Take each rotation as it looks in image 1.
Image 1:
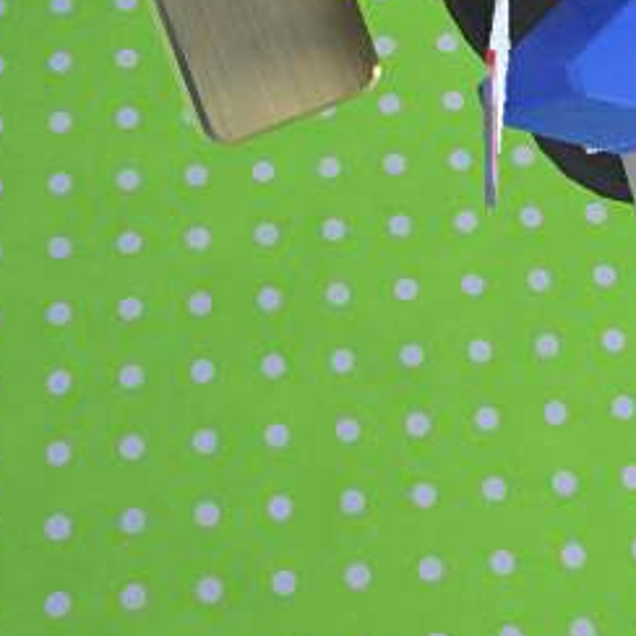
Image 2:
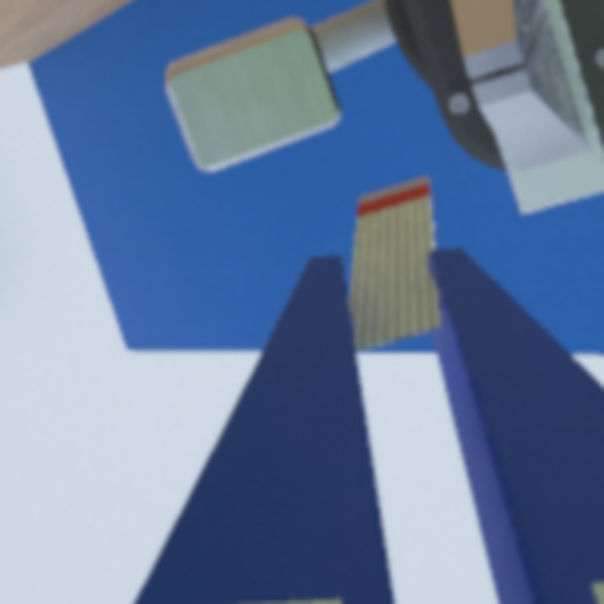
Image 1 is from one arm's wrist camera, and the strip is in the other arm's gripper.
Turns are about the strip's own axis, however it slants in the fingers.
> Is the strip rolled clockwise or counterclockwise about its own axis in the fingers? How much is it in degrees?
Clockwise, 16 degrees
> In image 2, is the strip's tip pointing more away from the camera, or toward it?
Away
